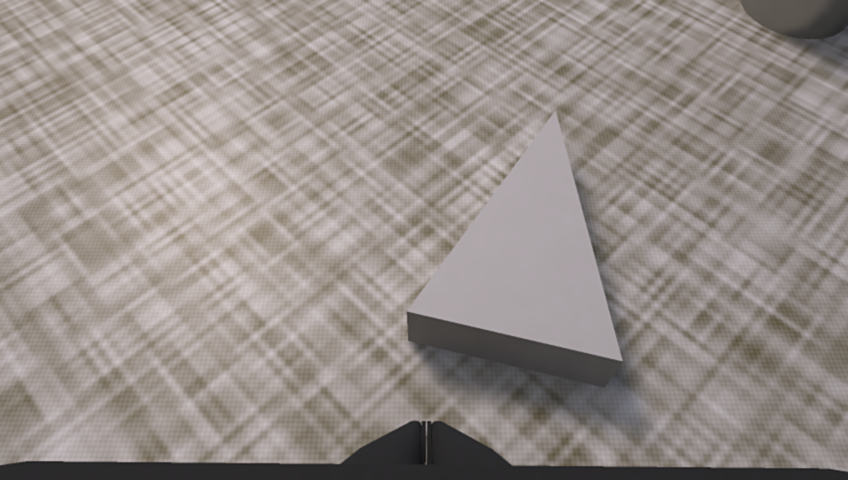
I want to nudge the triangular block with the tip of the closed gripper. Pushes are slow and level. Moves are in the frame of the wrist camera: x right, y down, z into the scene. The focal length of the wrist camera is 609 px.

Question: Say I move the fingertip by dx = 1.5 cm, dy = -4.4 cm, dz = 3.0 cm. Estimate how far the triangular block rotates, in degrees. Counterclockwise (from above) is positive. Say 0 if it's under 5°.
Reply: -19

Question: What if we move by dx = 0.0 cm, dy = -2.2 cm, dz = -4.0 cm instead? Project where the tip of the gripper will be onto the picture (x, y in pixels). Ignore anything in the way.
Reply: (427, 405)
